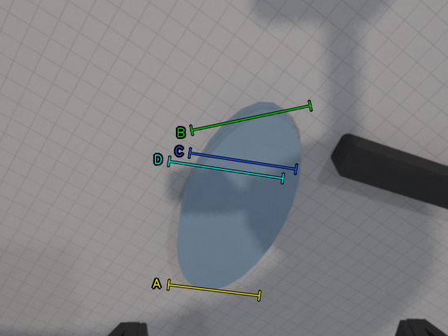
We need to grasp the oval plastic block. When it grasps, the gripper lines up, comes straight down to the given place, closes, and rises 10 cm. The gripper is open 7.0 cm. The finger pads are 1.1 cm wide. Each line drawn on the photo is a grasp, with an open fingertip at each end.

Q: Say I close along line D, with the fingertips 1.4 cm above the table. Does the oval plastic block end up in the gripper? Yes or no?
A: No
